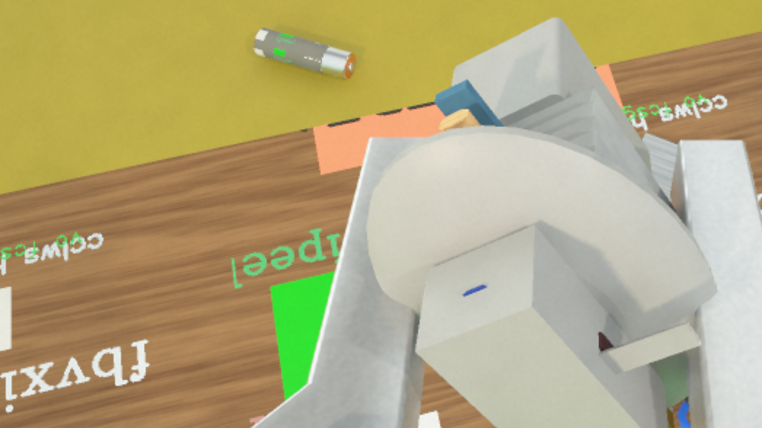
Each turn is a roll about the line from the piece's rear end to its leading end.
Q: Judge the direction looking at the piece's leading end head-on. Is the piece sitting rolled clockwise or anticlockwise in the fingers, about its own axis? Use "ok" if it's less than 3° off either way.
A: Clockwise
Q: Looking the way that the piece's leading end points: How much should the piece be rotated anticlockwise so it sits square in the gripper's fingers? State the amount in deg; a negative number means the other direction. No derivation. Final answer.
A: -30
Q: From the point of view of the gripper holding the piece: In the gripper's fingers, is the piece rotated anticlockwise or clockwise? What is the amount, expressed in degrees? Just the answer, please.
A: Anticlockwise, 30°
